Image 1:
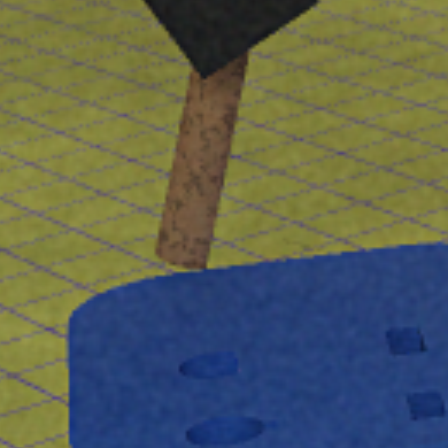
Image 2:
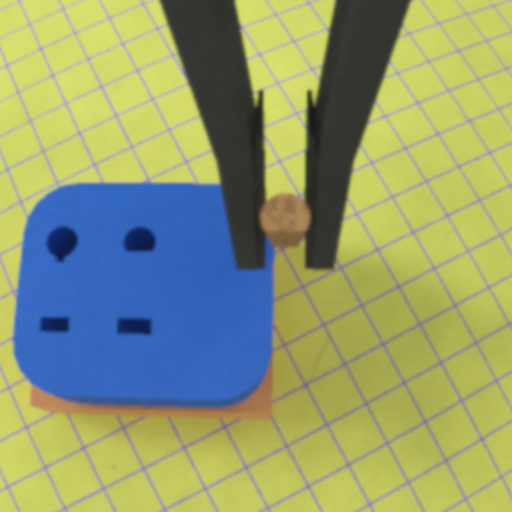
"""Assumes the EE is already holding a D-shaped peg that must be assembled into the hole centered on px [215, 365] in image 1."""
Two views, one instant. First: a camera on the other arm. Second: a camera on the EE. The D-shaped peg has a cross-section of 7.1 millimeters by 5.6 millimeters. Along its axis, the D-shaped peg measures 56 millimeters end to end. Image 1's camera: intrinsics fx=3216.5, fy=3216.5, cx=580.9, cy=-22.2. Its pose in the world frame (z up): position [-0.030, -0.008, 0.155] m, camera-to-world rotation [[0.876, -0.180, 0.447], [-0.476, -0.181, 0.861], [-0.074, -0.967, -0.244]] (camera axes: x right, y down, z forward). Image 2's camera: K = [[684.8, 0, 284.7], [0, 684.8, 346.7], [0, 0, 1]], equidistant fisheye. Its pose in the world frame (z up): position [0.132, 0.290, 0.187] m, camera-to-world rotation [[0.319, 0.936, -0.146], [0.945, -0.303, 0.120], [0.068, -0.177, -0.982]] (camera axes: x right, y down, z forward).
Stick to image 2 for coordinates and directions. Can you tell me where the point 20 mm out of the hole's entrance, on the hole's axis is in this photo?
(126, 209)

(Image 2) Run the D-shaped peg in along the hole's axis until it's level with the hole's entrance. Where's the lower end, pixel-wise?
(284, 239)

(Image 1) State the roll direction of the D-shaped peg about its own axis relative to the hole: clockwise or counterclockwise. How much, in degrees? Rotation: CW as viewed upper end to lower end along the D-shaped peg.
1° counterclockwise

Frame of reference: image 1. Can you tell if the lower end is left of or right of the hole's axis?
Left

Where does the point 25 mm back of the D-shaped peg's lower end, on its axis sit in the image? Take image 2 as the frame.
(285, 230)

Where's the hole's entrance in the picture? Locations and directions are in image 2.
(139, 242)

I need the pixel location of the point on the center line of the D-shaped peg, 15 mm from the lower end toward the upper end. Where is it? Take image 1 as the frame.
(211, 131)

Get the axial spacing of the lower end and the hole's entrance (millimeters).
0.9

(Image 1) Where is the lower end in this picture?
(186, 256)

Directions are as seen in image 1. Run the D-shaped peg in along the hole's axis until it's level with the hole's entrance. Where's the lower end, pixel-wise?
(187, 264)

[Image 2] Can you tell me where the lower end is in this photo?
(285, 238)

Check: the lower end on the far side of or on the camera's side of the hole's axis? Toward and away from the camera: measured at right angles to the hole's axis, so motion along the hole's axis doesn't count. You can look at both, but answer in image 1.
Far side

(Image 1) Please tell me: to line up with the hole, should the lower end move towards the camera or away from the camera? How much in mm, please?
33.1 mm towards

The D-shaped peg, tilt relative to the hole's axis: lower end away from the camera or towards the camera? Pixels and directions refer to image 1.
Away

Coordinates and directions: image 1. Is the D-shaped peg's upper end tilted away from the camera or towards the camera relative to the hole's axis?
Towards
